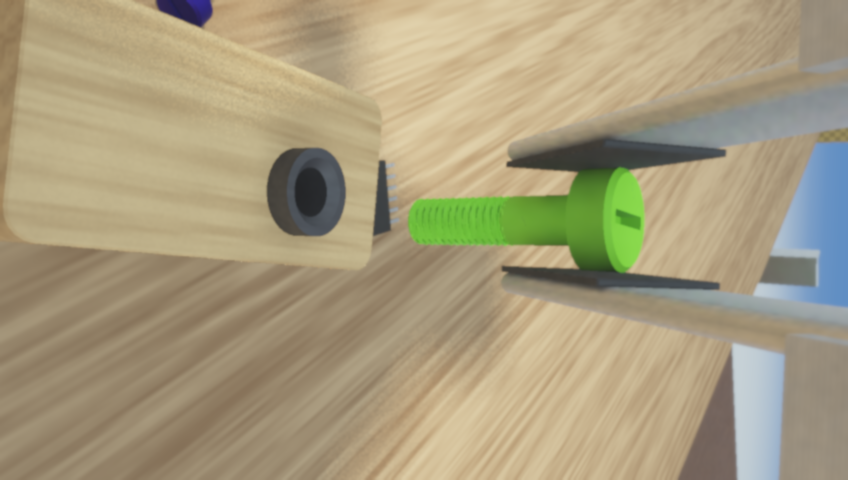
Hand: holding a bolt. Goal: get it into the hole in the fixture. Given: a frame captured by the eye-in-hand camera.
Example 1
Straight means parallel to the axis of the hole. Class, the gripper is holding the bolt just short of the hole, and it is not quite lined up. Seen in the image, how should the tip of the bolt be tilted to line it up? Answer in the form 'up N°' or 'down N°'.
up 2.0°
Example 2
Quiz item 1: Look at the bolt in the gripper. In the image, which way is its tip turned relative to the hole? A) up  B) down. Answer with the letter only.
B
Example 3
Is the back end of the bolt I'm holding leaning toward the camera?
Yes.
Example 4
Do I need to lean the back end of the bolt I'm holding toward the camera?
No.
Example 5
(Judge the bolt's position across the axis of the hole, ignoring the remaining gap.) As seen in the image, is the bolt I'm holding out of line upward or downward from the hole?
downward
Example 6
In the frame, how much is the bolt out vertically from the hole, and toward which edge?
4.9 mm, toward the bottom edge
